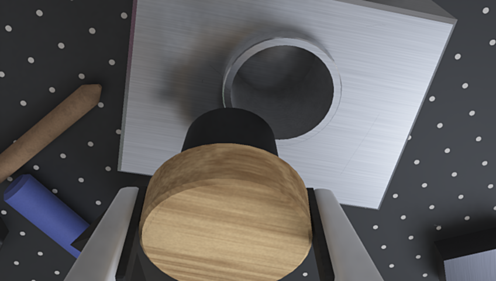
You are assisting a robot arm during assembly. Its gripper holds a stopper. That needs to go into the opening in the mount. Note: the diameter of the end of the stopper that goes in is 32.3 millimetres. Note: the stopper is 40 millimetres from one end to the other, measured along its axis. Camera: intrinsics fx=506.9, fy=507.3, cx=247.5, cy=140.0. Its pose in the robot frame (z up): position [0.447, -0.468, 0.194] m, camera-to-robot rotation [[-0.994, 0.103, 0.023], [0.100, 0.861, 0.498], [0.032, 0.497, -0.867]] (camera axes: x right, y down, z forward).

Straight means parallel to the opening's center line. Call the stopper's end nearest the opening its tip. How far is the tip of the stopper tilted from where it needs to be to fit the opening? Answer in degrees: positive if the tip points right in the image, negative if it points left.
+3°
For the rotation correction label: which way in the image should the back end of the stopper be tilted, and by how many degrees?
Right, 3°
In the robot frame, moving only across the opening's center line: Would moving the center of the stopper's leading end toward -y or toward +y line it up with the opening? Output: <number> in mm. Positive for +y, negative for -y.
-12.1
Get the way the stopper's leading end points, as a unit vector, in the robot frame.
[-0.05, -0.18, -0.98]
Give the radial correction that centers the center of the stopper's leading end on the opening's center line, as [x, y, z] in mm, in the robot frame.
[-18.0, -12.1, 0.0]
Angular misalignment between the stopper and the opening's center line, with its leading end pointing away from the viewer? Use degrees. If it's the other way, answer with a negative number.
-10
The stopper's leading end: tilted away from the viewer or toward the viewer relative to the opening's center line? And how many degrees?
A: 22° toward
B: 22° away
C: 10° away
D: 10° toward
D
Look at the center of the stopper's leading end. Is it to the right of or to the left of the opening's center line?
Left
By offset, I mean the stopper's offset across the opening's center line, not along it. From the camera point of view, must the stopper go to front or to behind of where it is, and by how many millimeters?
To front, 12.2 mm
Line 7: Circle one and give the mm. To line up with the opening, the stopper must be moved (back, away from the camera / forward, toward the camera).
Forward, toward the camera, 12.2 mm
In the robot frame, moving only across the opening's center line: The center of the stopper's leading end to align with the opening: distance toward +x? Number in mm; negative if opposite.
-18.0
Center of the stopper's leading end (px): [230, 143]
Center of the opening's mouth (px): [282, 94]
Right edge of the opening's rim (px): [333, 89]
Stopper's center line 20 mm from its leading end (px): [228, 188]
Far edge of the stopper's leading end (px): [235, 175]
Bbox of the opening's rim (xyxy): [230, 45, 333, 139]
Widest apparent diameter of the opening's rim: 104 px
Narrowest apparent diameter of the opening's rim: 93 px
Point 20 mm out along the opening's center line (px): [288, 124]
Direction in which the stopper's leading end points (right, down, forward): [0.01, -0.65, 0.76]
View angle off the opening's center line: 25°
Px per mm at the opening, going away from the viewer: 2.9
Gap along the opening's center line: 6.3 mm
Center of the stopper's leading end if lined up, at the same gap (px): [284, 103]
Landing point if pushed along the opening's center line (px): [230, 133]
